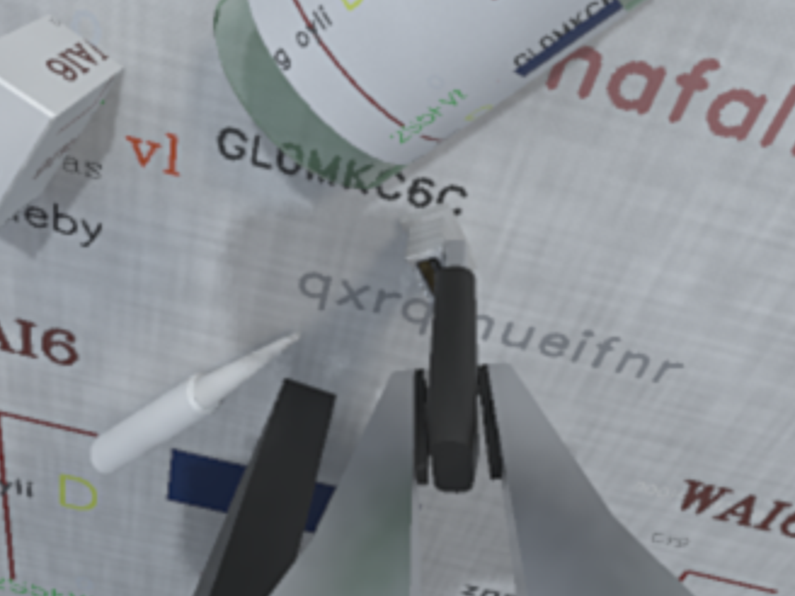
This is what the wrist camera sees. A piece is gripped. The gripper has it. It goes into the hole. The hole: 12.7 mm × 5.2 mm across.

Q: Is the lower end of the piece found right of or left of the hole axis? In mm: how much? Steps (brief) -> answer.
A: Tip at x=457, y=258, hole at x=436, y=279
Gap along the axis ≈ 1.5 mm
Pushed straight in, it lands at x=457, y=254
Its miss has a component of 19.7 px right
Scale that way ≈ 4.05 px/mm
Offset = 19.7 / 4.05 = 4.9 mm
So: 4.9 mm right
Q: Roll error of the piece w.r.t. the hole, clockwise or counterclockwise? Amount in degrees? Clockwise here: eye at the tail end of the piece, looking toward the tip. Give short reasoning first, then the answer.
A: Across its tip, its midline runs from x=448, y=259 to x=466, y=258
Matched to the hole, that would run from x=449, y=261 to x=466, y=256
So it's rolled about 19° clockwise
So: 19° clockwise
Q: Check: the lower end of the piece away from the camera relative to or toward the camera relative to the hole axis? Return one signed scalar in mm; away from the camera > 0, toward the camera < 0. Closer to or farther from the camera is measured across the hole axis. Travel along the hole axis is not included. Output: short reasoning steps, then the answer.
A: Tip at x=457, y=258, hole at x=436, y=279
Gap along the axis ≈ 1.5 mm
Pushed straight in, it lands at x=457, y=254
Its miss has a component of 26.0 px toward the camera
Scale that way ≈ 3.19 px/mm
Offset = 26.0 / 3.19 = 8.2 mm
So: -8.2
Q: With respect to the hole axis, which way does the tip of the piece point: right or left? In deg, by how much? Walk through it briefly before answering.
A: Tip at x=457, y=258
50 mm back along its center line: x=452, y=456
If it were straight, that would be at x=447, y=448
The difference has a component of 5.1 px right
At about 5.87 px/mm, that's 5.1 / 5.87 = 0.9 mm
Its tail end leans asin(0.9 / 50) = 1° that way, so its tip points left
So: 1° left
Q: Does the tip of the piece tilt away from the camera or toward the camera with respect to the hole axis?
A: Toward
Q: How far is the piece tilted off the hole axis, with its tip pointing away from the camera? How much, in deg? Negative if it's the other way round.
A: -2
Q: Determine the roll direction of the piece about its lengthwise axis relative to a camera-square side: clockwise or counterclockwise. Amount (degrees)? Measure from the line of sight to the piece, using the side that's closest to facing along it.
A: 4° counterclockwise
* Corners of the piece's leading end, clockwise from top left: x=446, y=239, x=465, y=239, x=468, y=277, x=449, y=277
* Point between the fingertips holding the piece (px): x=451, y=374
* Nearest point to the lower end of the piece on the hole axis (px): x=435, y=283
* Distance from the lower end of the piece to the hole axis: 9.5 mm
